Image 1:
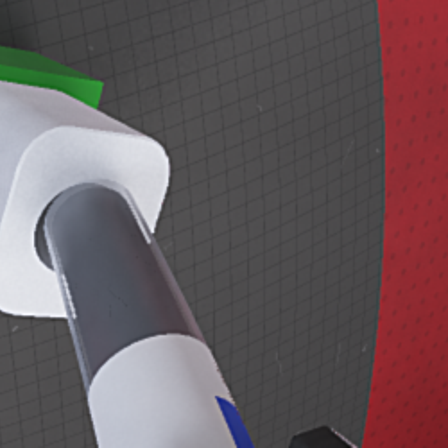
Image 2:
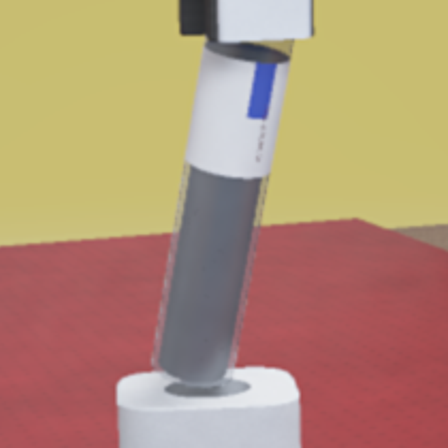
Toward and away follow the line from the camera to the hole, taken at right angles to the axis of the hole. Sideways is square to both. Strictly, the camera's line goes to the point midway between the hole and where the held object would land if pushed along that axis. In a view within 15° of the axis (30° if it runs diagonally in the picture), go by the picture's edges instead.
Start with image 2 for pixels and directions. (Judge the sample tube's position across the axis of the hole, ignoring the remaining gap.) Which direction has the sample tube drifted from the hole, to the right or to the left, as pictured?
It has drifted to the left.

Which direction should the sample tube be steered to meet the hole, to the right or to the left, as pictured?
It should be steered to the right.

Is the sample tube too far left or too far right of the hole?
left

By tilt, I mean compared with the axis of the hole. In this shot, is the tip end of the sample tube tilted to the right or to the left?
It's tilted to the left.

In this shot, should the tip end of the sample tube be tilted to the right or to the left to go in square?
It should be tilted to the right.

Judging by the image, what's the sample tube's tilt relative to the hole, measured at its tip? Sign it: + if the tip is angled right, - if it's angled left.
-11°

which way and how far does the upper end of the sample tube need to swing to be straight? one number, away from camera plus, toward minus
+10°
